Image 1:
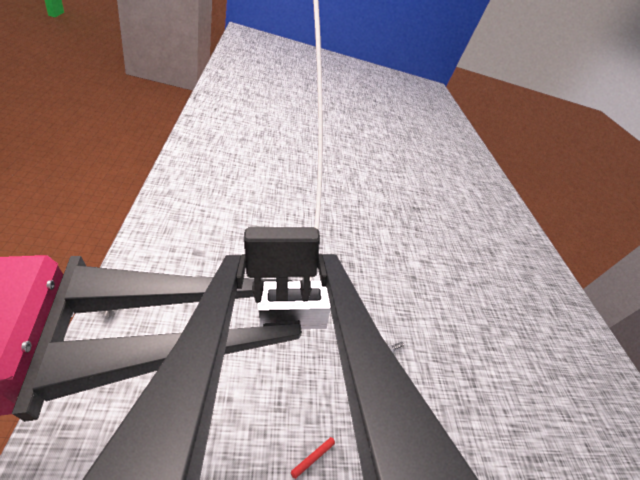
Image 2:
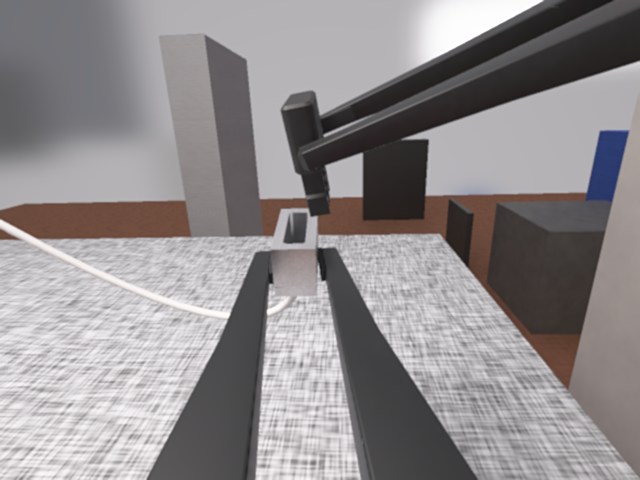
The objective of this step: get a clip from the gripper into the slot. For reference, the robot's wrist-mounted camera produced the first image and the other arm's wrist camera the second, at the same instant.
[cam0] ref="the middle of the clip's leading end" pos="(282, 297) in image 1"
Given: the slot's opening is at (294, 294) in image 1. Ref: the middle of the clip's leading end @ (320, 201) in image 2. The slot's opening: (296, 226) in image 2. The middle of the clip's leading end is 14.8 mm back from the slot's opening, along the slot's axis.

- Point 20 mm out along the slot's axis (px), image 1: (295, 273)
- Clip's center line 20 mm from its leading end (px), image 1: (282, 267)
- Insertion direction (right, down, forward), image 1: [-0.09, 0.67, 0.73]
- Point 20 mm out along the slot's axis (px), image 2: (294, 183)
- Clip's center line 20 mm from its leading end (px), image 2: (310, 153)
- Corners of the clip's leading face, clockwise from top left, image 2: (312, 191), (329, 188), (330, 213), (310, 217)
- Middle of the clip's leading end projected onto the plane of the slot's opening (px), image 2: (321, 233)
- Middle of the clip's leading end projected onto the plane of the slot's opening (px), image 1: (282, 312)
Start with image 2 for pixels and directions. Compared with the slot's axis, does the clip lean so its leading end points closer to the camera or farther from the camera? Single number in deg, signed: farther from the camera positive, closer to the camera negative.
-0.7
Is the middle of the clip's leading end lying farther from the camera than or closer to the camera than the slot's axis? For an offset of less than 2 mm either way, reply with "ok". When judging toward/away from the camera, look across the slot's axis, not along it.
Closer
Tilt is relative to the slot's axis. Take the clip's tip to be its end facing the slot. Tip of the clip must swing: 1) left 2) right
1
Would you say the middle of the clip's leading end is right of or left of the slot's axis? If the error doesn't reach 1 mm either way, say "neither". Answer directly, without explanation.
Right
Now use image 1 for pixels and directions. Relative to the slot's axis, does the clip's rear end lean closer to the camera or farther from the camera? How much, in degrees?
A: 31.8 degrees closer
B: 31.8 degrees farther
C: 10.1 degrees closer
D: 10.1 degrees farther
D
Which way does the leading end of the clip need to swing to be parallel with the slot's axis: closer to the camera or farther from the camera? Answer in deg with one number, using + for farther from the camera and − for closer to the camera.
10.1
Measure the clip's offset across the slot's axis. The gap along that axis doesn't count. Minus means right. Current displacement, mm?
7 mm
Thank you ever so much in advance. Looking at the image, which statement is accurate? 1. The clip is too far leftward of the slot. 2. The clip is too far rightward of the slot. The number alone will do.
1
